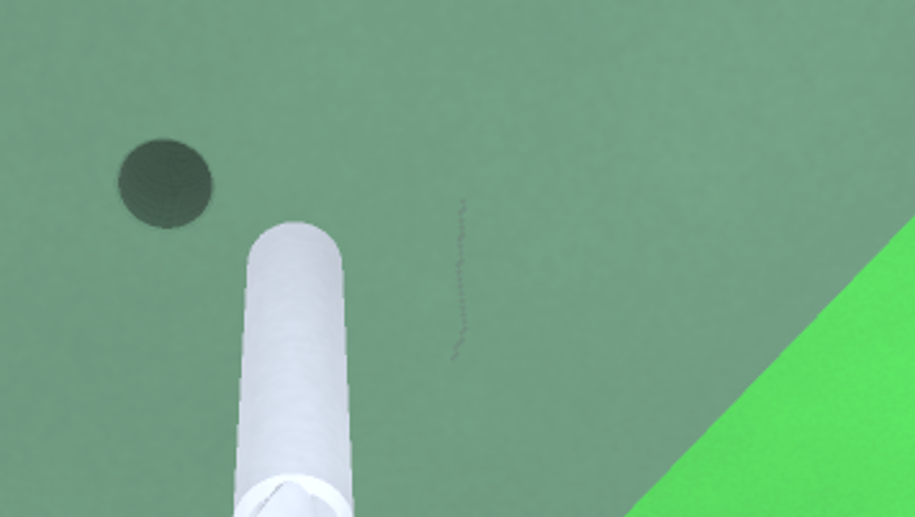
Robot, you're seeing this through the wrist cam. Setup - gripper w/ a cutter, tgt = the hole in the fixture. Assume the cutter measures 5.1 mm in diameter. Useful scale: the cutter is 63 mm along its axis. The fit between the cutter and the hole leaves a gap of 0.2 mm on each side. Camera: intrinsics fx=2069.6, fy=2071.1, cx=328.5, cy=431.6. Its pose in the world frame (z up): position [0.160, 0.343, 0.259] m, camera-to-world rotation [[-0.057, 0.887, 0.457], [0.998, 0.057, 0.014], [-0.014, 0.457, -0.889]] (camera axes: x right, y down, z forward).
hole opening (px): (165, 185)
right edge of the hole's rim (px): (211, 193)
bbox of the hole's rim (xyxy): [118, 141, 212, 229]
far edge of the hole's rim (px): (159, 229)
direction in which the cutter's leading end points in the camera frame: [-0.01, -0.47, 0.88]
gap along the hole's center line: 9.7 mm
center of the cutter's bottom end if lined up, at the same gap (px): (149, 249)
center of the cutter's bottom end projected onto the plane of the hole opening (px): (299, 198)

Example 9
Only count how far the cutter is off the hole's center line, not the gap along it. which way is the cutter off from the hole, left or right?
right

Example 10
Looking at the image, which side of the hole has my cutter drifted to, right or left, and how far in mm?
Right, 7.8 mm

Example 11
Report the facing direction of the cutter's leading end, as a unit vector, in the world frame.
[-0.01, -0.03, -1.00]

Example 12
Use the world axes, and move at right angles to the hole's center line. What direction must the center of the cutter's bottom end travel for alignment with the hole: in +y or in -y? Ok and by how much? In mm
-y, 7.8 mm

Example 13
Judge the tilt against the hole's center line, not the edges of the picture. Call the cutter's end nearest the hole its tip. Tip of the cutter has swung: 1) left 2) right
1

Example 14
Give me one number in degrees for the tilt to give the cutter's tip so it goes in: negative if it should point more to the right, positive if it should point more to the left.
-2°

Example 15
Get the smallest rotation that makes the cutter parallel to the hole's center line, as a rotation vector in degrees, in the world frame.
[2, -1, 0]

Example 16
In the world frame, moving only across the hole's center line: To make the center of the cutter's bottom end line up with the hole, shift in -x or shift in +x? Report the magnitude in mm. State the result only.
-x, 0.3 mm
